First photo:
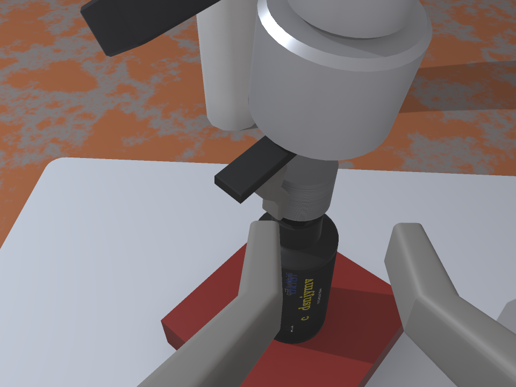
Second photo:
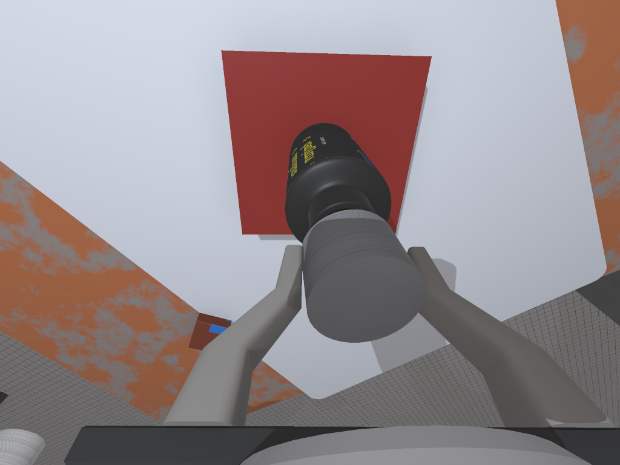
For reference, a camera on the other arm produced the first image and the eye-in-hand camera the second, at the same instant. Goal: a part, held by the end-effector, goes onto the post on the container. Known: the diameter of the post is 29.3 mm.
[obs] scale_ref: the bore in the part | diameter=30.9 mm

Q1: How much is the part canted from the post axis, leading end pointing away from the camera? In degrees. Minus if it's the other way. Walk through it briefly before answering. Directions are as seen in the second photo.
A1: Leading end at [347, 250]
20 mm back along its center line: [361, 288]
If it were straight, that would be at [357, 287]
The difference has a component of 2.2 px away from the camera
At about 2.38 px/mm, that's 2.2 / 2.38 = 0.9 mm
Its tail end leans asin(0.9 / 20) = 3° that way, so its leading end points towards the camera
Answer: -3
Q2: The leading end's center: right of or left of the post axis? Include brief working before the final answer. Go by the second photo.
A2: Leading end at [347, 250], post at [345, 234]
Gap along the axis ≈ 11.3 mm
Pushed straight on, it lands at [343, 235]
Its miss has a component of 1.8 px left
Scale that way ≈ 2.45 px/mm
Offset = 1.8 / 2.45 = 0.7 mm
Answer: left
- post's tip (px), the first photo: [297, 210]
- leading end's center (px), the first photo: [298, 197]
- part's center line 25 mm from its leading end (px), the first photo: [303, 163]
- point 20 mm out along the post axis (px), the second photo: [353, 264]
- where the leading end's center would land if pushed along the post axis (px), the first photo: [297, 211]
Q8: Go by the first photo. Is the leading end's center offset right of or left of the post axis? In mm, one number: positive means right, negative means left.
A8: -0.1
